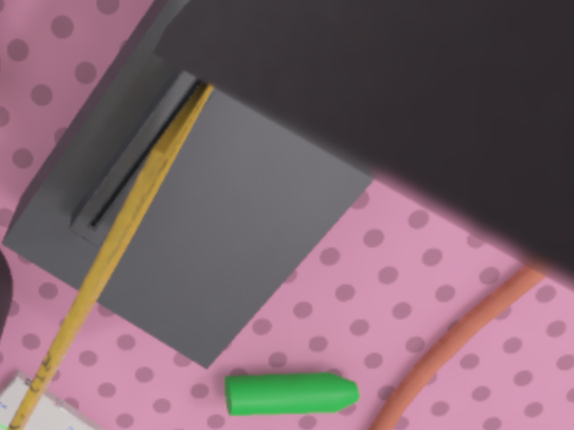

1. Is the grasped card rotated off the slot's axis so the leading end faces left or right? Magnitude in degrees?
right, 15°

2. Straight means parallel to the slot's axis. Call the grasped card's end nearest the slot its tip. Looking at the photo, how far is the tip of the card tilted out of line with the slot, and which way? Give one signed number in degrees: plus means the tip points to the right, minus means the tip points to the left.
15°

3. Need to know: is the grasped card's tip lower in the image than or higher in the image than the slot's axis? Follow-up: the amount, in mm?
higher, 0.4 mm

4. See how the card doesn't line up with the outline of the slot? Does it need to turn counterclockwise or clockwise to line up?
clockwise

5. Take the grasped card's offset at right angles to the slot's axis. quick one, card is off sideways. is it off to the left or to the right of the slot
to the right

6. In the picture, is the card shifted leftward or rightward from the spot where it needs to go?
It's shifted rightward.

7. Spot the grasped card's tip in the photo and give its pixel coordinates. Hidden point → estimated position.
[176, 150]

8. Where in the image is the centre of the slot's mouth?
[157, 139]

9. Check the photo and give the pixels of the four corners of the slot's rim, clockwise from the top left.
[224, 43], [228, 46], [96, 225], [92, 222]

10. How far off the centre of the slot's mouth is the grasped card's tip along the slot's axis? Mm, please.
Hard to tell from nearly end-on: roughly 4 to 20 mm. A look from the side would settle it.

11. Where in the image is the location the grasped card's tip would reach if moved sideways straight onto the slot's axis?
[160, 151]

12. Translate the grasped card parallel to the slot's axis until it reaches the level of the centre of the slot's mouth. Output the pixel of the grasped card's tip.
[171, 137]
